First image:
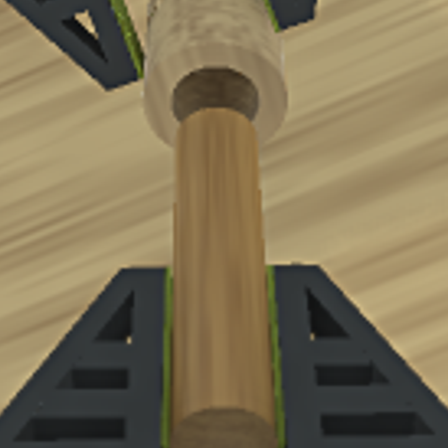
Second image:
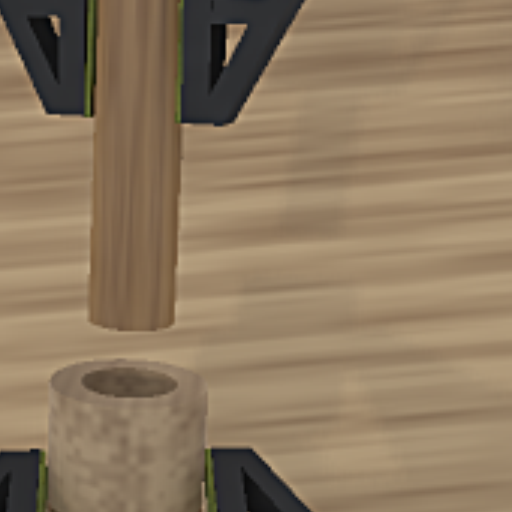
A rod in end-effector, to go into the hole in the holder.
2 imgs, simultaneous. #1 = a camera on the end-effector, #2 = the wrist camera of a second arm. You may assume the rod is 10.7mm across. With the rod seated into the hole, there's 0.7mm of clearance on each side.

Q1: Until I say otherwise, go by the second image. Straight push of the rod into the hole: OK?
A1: Yes. It's lined up and straight, so slide it straight in.
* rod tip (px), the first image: (216, 140)
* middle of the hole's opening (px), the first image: (215, 102)
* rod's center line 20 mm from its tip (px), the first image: (218, 249)
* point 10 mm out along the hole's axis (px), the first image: (216, 150)
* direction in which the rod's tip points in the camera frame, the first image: [0.01, -0.49, 0.87]
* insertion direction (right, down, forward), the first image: [0.01, -0.49, 0.87]
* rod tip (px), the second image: (131, 320)
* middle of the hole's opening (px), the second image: (129, 382)
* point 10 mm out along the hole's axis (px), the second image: (131, 304)
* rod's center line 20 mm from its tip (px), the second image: (137, 160)
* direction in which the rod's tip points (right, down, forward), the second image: [-0.03, 0.99, 0.14]
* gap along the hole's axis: 8.0 mm
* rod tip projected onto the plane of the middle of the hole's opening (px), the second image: (129, 382)
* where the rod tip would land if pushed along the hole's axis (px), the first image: (215, 102)
